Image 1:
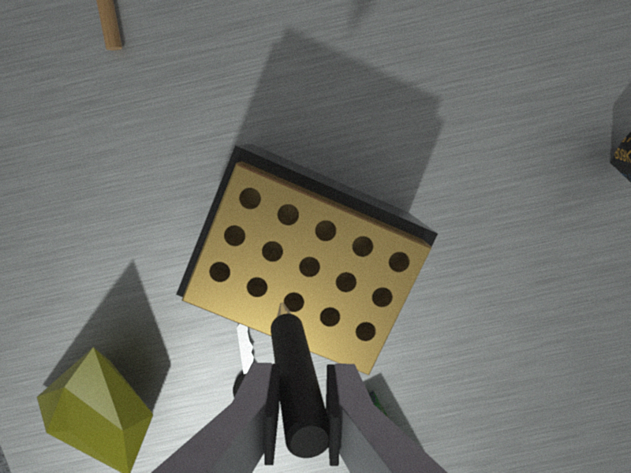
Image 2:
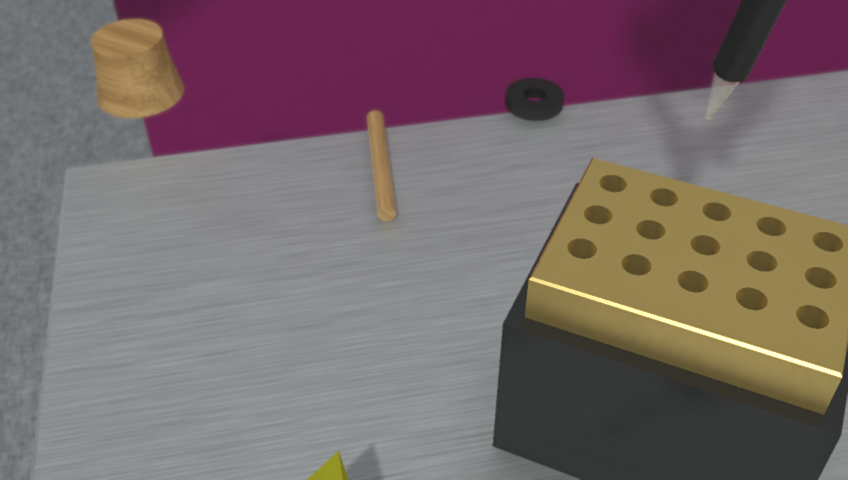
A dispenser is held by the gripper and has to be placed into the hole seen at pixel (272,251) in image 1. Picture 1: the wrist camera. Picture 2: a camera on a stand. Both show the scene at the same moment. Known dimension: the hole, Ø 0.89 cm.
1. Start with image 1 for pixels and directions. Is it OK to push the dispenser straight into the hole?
Not yet. Swing the dispenser's rear end 8° left and 6° toward the top of the picture, pivoting on its tip. Move the dispenser 0.006 m left and 0.007 m toward the top of the picture. Then slide it straight in.
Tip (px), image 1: (281, 304)
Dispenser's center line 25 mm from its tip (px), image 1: (289, 343)
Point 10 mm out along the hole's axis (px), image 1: (270, 257)
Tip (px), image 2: (707, 117)
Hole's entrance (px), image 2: (650, 229)
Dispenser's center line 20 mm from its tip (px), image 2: (735, 58)
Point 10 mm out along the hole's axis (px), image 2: (656, 205)
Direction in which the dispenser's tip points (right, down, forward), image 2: [-0.13, 0.65, 0.75]
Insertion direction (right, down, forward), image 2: [0.00, 0.73, 0.69]
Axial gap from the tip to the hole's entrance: 0.047 m
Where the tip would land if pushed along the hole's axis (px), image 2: (675, 244)
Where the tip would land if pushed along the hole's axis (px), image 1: (287, 267)

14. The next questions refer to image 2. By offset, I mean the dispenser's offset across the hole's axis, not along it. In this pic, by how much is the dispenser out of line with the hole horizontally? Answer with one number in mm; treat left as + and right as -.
-8 mm

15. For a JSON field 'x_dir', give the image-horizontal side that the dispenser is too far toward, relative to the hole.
right

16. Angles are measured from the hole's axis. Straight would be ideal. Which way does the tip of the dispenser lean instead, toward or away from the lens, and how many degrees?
Away from the lens, 3°

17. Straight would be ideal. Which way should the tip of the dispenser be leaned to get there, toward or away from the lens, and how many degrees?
Toward the lens, 3°
